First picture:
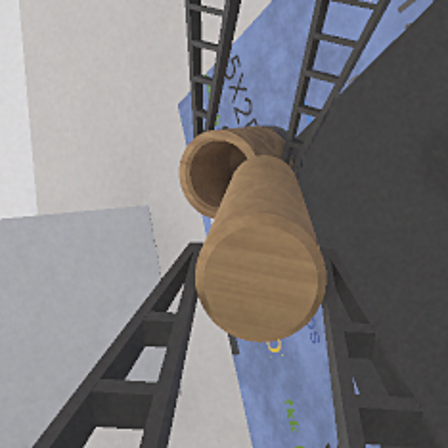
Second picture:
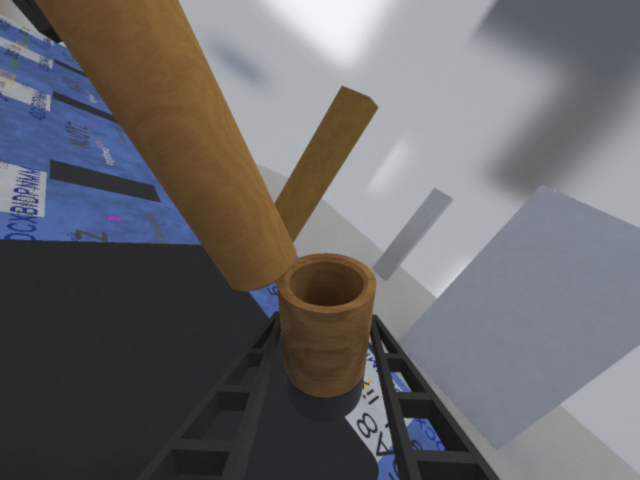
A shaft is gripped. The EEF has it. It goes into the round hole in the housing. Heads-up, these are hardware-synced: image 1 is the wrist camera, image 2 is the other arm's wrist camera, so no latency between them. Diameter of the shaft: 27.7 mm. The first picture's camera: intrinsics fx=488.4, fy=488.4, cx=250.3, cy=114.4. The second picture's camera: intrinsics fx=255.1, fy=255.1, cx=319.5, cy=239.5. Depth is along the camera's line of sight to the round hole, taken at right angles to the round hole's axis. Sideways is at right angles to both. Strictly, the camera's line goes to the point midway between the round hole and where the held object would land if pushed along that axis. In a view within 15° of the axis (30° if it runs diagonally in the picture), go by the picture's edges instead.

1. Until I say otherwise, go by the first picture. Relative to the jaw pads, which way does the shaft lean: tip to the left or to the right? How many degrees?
0 deg

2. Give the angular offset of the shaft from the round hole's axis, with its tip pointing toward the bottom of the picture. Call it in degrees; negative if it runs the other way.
-9

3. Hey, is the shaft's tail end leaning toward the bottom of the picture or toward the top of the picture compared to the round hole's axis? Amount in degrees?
9 deg down

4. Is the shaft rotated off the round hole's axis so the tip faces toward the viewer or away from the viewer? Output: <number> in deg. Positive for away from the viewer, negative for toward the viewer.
18

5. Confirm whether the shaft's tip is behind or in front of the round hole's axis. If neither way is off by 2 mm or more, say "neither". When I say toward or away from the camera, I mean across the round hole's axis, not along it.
in front

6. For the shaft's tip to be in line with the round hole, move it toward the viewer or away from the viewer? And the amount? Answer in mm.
21 mm away

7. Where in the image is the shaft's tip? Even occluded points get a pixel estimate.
(264, 188)

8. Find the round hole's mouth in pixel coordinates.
(218, 174)

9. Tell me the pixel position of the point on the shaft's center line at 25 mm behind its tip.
(263, 201)

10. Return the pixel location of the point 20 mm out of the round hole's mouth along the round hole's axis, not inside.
(196, 181)

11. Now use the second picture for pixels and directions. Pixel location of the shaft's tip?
(265, 268)

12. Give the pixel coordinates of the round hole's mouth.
(326, 277)

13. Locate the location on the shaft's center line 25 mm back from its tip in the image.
(233, 212)

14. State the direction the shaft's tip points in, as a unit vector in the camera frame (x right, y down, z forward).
[0.33, 0.81, 0.48]

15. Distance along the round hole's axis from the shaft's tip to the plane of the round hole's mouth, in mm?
6 mm

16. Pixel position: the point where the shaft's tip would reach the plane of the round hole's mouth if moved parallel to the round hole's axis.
(266, 280)

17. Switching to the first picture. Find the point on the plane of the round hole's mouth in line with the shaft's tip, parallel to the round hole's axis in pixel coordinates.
(268, 186)
